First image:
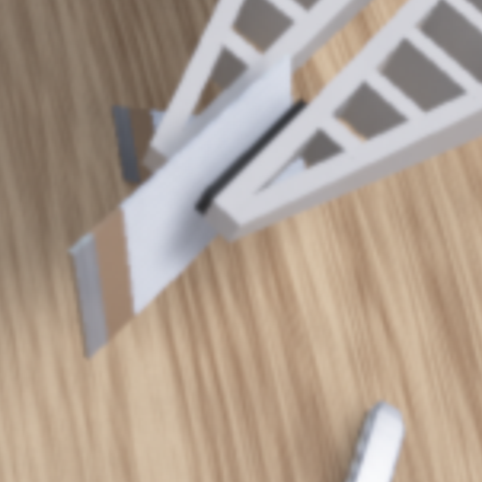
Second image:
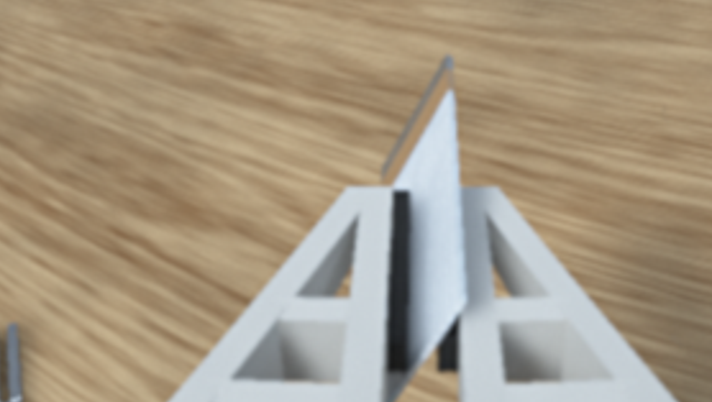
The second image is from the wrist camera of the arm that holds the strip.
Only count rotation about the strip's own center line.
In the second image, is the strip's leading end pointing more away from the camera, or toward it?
away
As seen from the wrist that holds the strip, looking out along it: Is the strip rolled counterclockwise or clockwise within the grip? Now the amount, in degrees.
26° clockwise
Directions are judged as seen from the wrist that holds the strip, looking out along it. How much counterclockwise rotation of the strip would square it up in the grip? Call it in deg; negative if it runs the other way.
26
